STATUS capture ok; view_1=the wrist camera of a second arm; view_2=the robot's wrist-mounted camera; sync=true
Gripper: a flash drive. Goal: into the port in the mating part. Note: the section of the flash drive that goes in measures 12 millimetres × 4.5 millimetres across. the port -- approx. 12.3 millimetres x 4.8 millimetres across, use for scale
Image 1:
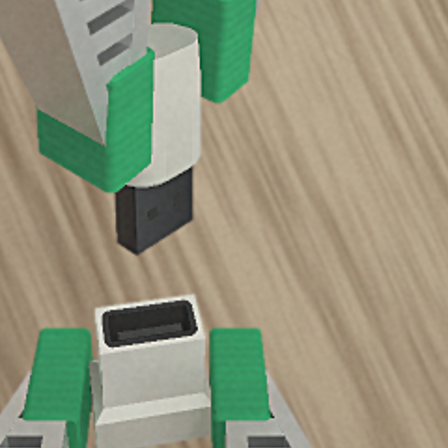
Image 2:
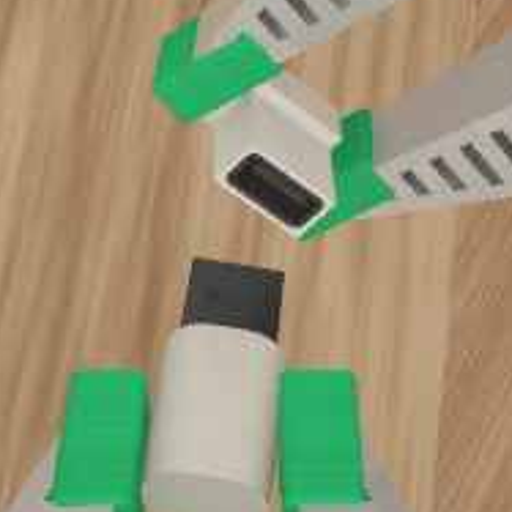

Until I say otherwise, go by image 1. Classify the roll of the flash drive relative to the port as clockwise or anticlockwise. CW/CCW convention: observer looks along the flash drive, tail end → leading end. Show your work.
Across its leading end, its midline runs from (126, 250) to (183, 214)
Matched to the port, that would run from (115, 236) to (195, 227)
So it's rolled about 35° anticlockwise
=> anticlockwise
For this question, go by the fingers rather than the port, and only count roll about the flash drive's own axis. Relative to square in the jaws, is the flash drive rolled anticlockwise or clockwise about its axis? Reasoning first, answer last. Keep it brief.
Across its leading end, its midline runs from (126, 250) to (183, 214)
Square in the fingers, that would run from (129, 252) to (179, 212)
So it's rolled about 7° clockwise
=> clockwise
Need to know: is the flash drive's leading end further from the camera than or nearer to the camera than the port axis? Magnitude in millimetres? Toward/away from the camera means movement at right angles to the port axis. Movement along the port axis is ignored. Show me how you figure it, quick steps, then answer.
Image 1: leading end at (155, 231), port at (149, 323)
Image 2: leading end at (237, 274), port at (275, 191)
Let g be the gap along the axis, d the offset away from image 1's camera, and s the offset to the right in image 1
s ≈ 1.1 mm
In image 1 it looks 12.6 mm out along the axis: 0.61 g + 0.79 d - 0.01 s = 12.6
In image 2 it looks -5.5 mm across the axis (right is positive): -0.8 d - 0.59 s = -5.5
Solving: g = 12.8 mm, d = 6.1 mm
=> 6.1 mm further
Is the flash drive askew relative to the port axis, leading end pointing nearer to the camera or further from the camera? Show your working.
Leading end at (155, 231)
30 mm back along its center line: (151, 47)
If it were straight, that would be at (154, 67)
The difference has a component of 22.5 px further from the camera
At about 4.28 px/mm, that's 22.5 / 4.28 = 5.3 mm
Its tail end leans asin(5.3 / 30) = 10° that way, so its leading end points nearer to the camera
=> nearer
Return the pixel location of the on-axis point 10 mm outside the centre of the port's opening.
(148, 277)
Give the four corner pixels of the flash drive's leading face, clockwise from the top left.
(115, 243), (173, 208), (194, 220), (136, 257)
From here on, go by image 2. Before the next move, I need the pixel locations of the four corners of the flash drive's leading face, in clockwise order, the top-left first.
(193, 255), (285, 270), (281, 293), (190, 278)
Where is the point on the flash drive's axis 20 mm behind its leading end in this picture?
(217, 411)
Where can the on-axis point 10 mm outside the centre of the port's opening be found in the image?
(277, 240)
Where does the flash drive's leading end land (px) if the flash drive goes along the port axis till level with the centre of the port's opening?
(236, 209)
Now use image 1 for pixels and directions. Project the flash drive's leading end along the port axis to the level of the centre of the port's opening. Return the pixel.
(156, 290)
